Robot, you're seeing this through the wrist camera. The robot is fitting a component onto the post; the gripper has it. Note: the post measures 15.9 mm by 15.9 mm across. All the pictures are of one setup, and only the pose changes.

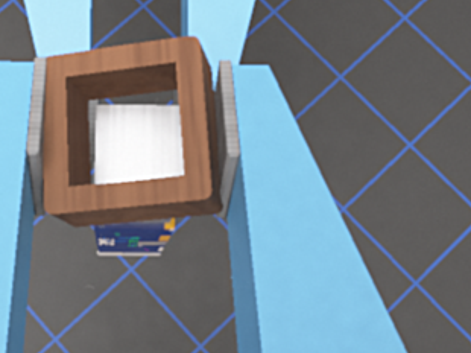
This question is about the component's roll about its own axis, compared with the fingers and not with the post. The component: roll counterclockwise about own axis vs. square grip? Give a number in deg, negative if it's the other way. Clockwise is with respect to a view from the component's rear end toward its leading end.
3
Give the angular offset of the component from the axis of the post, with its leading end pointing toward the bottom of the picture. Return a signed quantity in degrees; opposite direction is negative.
2
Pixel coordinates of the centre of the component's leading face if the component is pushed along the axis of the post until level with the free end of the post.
(139, 160)

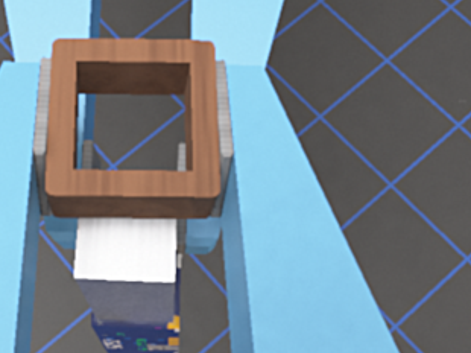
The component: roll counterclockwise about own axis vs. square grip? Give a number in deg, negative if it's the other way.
0
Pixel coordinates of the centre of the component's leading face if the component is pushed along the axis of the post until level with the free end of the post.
(132, 154)

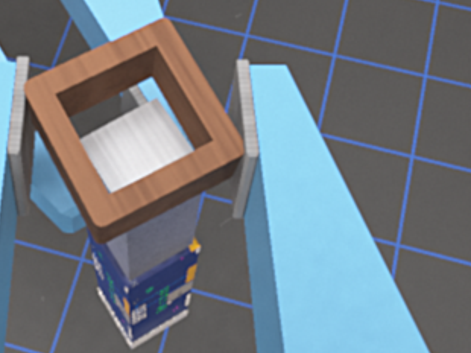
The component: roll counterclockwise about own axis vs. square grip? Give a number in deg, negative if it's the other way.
29
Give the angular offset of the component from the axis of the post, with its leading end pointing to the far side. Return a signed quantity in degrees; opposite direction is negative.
5
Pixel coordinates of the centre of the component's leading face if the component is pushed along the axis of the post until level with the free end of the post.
(131, 160)

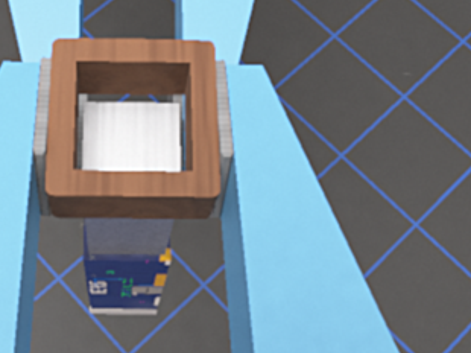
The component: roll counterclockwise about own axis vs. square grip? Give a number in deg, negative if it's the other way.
0
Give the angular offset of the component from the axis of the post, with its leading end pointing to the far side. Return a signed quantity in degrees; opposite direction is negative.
0
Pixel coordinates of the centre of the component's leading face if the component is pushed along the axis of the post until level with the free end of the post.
(131, 147)

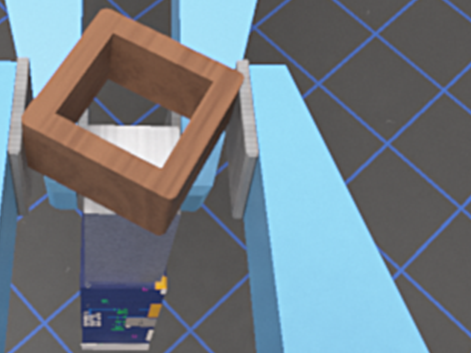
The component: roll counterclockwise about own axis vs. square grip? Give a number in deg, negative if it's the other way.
-28
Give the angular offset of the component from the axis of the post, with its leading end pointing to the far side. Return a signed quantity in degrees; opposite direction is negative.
-7
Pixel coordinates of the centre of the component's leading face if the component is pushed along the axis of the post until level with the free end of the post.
(127, 159)

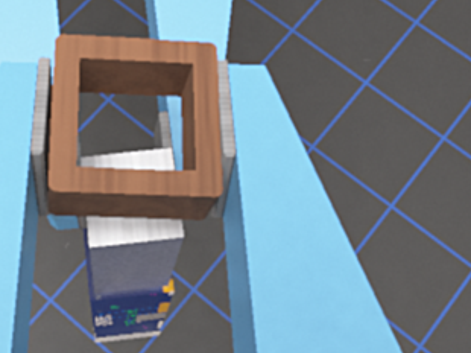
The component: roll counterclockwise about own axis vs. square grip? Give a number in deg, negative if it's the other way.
0
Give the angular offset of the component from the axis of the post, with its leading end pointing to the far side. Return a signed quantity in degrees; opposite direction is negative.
-1
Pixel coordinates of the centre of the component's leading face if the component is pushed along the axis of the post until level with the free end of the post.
(127, 163)

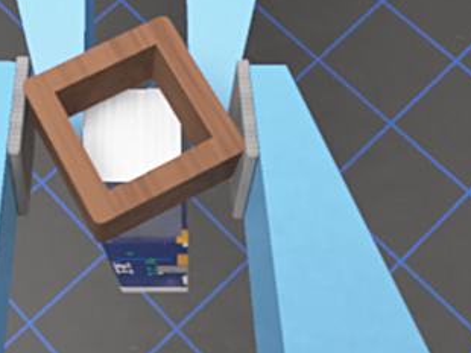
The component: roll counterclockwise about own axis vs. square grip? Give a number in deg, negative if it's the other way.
29
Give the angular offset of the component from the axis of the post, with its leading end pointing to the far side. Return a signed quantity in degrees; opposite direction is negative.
-1
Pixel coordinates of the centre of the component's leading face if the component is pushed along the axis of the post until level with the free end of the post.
(131, 146)
